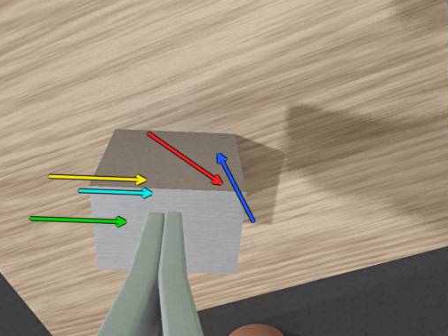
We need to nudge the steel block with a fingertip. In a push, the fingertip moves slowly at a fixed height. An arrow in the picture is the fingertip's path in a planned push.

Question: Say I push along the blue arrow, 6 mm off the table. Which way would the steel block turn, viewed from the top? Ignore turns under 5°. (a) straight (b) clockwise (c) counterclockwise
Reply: c
